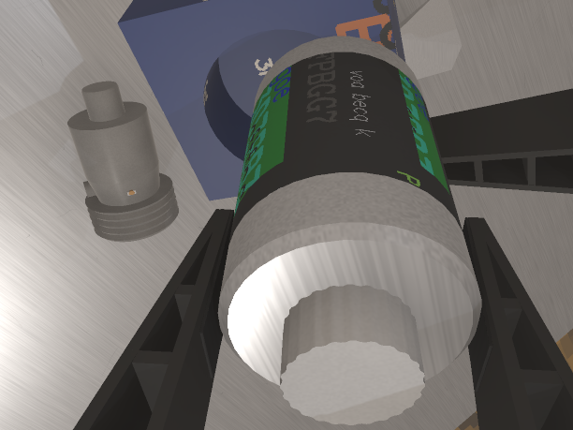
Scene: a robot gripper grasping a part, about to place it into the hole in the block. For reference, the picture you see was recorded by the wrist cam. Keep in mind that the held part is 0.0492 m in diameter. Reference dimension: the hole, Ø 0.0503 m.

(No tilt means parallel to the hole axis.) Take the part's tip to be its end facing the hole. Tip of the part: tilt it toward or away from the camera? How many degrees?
Toward, 4°
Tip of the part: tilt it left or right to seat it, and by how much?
Right by 3°
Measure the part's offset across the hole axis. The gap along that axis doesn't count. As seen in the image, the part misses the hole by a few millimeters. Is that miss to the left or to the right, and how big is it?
To the right, 15 mm
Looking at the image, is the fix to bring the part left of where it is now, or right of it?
The fix is to bring it left.
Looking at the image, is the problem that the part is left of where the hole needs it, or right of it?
It's right of it.
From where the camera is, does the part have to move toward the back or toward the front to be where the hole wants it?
back
